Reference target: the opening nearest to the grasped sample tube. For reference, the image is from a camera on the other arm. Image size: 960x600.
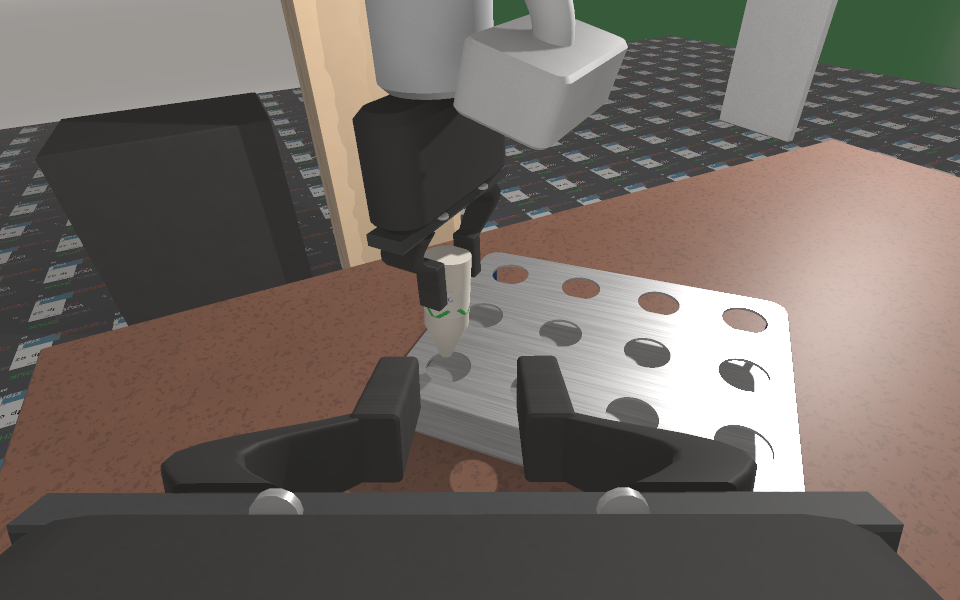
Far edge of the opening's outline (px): (447, 351)
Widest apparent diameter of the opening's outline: 45 px
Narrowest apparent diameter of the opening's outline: 31 px

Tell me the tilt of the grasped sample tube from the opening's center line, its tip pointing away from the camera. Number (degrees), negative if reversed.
-6

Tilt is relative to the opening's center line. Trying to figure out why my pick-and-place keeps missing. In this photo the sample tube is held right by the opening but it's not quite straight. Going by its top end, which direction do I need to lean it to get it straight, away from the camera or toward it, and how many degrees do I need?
Toward the camera, 6°
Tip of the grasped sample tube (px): (445, 354)
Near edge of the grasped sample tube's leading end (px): (446, 357)
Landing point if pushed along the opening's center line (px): (446, 364)
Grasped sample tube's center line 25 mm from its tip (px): (446, 315)

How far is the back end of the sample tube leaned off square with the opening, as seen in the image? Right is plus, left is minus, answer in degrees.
6°
